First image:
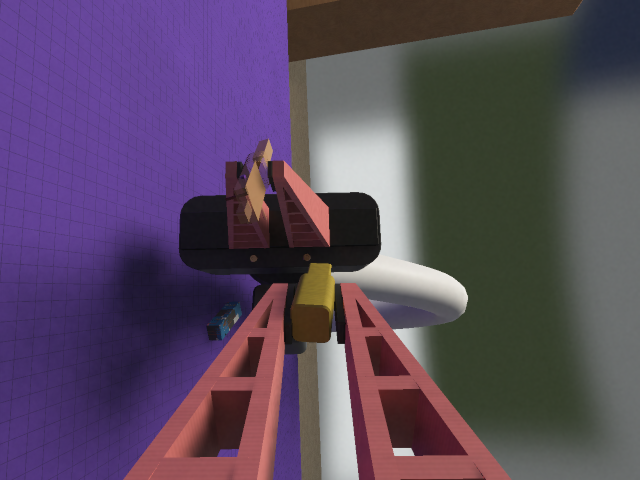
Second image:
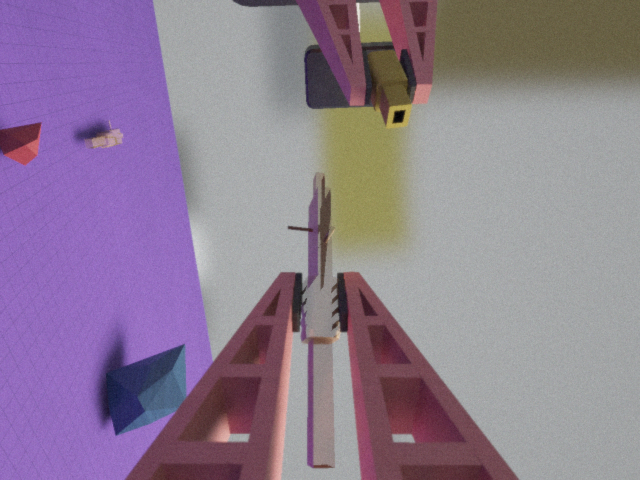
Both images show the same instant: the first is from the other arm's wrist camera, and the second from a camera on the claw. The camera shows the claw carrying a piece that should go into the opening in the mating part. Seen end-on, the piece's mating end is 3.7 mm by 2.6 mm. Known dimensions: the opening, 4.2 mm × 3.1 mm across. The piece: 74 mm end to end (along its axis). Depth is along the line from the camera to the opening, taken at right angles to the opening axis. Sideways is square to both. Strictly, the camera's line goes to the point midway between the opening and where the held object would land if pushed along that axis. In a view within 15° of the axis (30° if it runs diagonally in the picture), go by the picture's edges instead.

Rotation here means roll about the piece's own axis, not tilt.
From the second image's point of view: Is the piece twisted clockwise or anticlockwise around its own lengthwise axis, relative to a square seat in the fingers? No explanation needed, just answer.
clockwise

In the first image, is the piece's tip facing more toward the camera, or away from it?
toward

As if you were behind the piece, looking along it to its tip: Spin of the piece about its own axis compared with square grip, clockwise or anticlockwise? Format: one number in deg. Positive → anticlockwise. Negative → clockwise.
-15
